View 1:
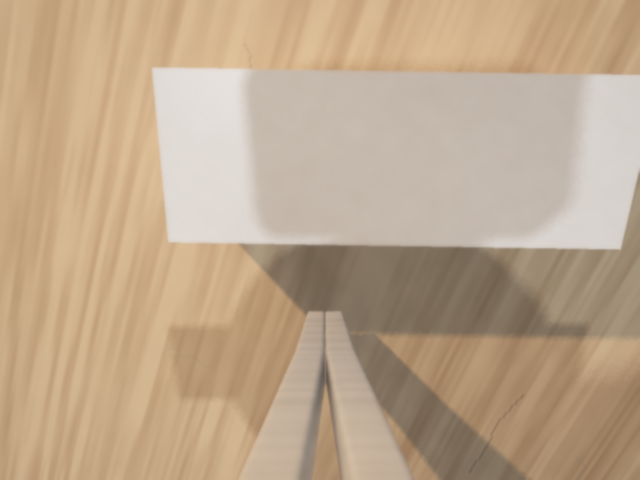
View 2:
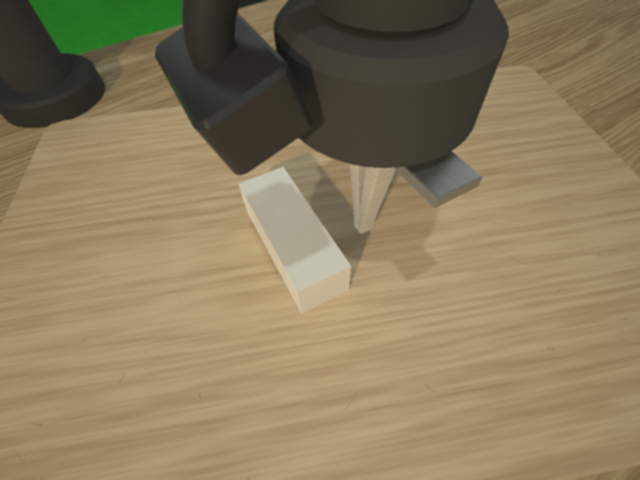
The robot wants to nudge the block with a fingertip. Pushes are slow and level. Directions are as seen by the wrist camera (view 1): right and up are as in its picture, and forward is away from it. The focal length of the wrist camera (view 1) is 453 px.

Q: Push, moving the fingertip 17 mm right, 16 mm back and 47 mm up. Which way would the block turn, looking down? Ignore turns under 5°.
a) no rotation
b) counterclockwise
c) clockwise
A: a
